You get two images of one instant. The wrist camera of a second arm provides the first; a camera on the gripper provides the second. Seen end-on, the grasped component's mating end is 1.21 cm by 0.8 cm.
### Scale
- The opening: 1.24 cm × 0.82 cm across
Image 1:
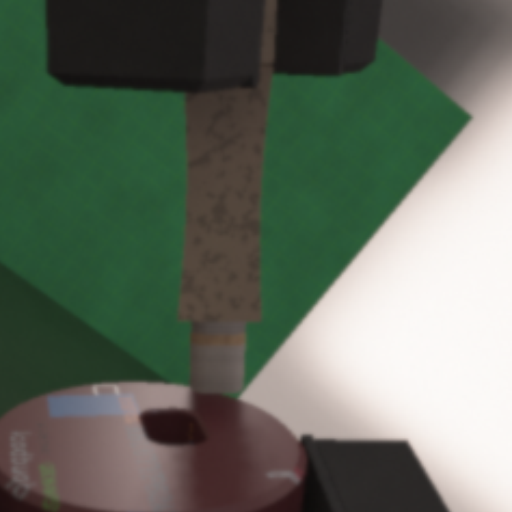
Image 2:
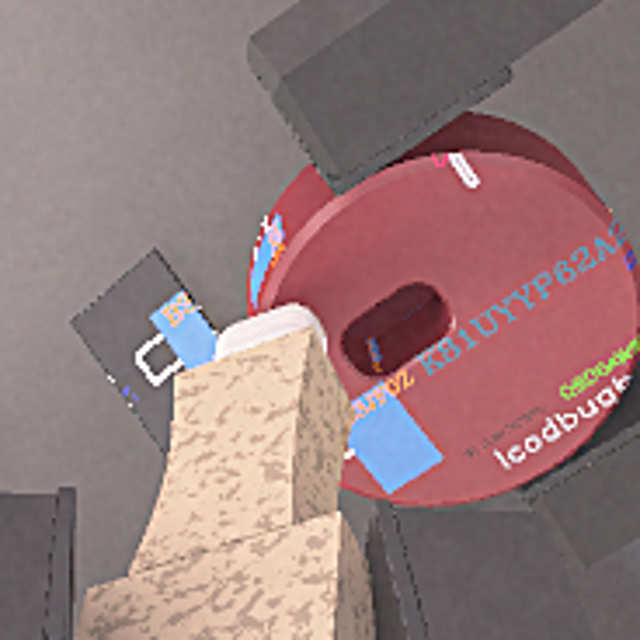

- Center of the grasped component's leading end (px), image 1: (215, 385)
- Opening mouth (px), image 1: (173, 425)
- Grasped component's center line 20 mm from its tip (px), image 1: (220, 252)
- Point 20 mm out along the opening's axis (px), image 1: (179, 288)
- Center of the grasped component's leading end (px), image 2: (272, 342)
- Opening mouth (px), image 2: (396, 333)
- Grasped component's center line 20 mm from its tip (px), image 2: (258, 442)
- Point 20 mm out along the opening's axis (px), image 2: (424, 415)
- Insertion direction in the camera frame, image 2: [0.01, -0.54, 0.84]
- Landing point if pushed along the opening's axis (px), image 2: (271, 337)
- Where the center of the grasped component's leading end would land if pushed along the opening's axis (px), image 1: (215, 394)

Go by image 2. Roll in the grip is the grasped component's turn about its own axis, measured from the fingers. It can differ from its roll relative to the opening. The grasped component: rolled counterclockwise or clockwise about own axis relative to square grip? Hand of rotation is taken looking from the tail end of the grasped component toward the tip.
Counterclockwise

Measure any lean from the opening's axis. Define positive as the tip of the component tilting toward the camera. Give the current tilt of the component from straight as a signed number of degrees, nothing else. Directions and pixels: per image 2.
3

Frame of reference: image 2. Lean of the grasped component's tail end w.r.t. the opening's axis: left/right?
Left

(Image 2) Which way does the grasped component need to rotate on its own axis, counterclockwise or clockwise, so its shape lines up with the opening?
Counterclockwise

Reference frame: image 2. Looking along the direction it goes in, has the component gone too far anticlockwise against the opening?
No

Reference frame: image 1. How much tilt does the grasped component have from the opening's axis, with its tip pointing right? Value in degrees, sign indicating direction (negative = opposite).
2
